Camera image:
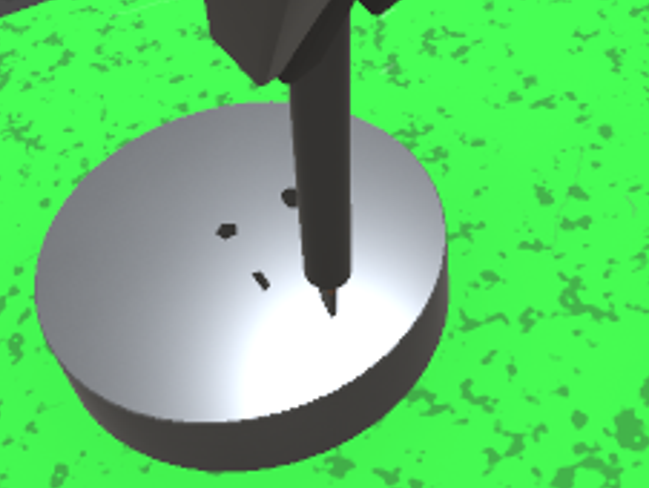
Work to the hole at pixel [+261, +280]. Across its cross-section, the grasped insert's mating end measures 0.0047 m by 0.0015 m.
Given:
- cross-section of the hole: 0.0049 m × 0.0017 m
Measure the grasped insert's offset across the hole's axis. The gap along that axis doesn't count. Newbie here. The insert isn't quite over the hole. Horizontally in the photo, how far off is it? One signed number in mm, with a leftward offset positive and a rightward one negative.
-10 mm

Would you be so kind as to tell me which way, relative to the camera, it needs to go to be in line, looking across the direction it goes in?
Away from the camera

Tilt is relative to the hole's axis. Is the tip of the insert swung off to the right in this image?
No.

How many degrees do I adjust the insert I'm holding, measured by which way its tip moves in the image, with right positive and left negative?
5°

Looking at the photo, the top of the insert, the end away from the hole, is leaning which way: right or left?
right

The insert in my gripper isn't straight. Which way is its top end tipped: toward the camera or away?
Toward the camera.

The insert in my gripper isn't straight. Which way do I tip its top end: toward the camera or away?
Away from the camera.
